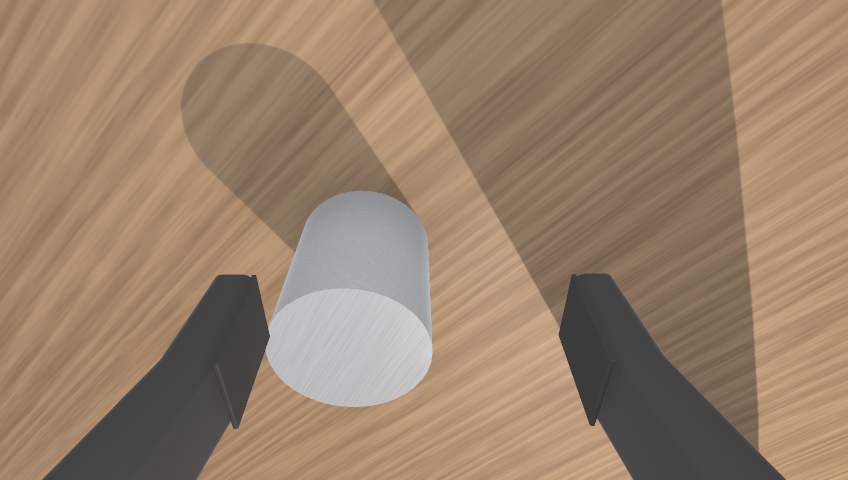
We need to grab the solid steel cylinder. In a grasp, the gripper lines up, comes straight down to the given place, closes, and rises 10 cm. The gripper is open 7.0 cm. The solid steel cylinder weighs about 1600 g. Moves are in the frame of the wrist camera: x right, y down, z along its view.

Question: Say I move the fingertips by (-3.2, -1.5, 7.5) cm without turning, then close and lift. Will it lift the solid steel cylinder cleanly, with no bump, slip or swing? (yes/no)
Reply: no

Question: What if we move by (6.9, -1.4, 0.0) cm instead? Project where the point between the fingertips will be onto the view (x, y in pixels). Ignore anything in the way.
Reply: (712, 247)
